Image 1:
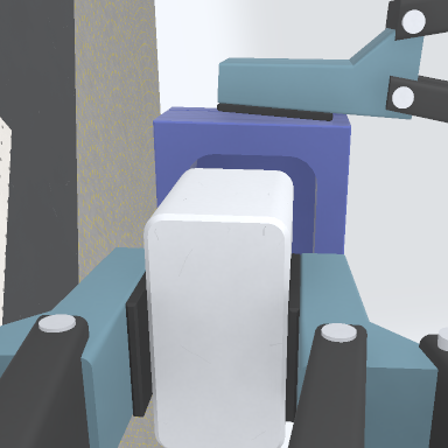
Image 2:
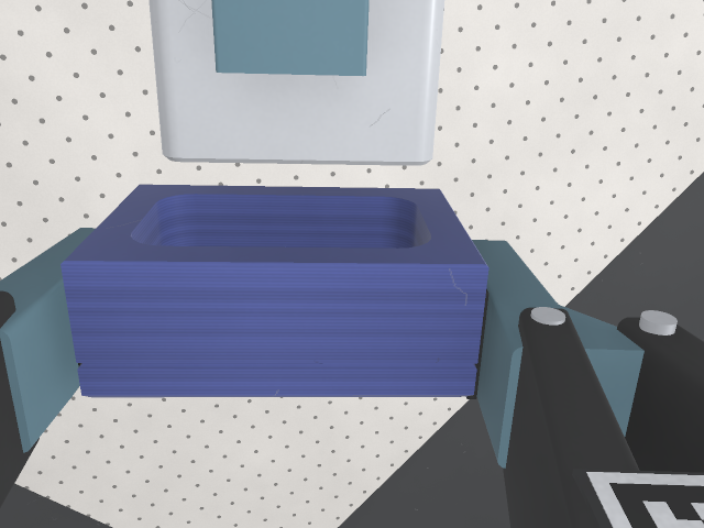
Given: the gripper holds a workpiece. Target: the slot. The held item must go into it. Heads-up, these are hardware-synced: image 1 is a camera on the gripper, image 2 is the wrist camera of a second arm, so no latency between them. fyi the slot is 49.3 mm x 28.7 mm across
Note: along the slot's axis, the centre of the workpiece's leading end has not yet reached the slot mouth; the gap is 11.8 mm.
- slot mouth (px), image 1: [251, 263]
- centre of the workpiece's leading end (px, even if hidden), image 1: [237, 270]
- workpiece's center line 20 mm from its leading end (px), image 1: [226, 309]
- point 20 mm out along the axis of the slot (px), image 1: [243, 297]
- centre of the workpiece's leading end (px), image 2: [300, 149]
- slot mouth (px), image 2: [285, 218]
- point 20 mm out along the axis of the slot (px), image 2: [284, 102]
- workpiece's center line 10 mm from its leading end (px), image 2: [300, 90]
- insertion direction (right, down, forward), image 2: [-0.03, 0.92, 0.38]
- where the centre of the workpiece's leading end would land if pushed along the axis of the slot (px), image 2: [300, 214]
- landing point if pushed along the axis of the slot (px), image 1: [241, 251]

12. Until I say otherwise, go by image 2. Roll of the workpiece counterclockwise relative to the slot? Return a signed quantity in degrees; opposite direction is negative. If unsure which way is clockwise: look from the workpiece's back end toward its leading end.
0

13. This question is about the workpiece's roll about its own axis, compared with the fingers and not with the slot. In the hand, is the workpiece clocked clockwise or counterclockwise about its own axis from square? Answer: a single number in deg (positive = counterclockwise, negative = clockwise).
0

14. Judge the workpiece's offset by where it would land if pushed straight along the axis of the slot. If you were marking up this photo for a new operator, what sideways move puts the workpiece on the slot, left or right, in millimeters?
Left, 3 mm

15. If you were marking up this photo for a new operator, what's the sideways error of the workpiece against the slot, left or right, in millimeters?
Right, 3 mm

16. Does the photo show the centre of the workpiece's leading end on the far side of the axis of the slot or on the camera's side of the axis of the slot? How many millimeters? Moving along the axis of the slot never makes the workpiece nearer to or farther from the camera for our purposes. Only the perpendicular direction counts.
2 mm to the far side
